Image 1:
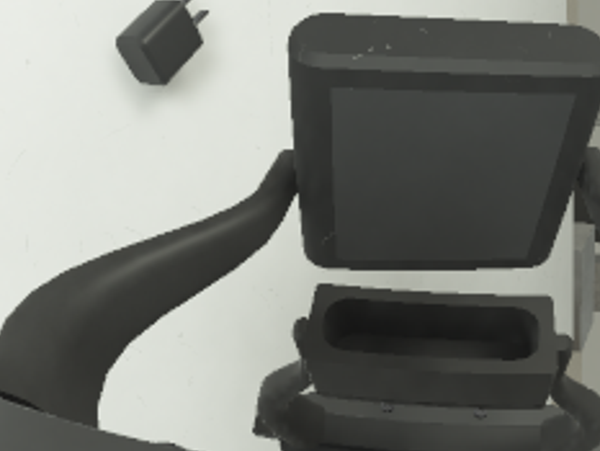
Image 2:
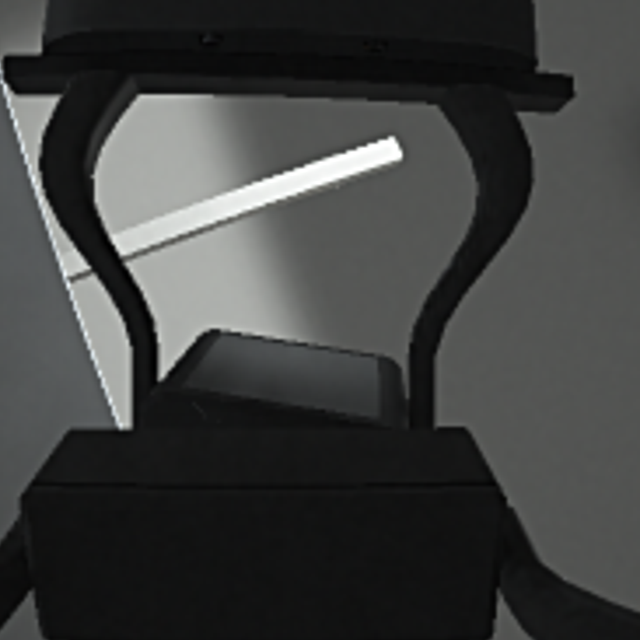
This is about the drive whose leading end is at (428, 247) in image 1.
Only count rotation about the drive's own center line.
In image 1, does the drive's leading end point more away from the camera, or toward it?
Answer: Away
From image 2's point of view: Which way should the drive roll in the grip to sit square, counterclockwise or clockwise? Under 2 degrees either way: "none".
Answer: Counterclockwise
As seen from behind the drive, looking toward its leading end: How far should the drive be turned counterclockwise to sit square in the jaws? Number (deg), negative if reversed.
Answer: -6
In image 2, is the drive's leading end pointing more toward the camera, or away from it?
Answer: Toward
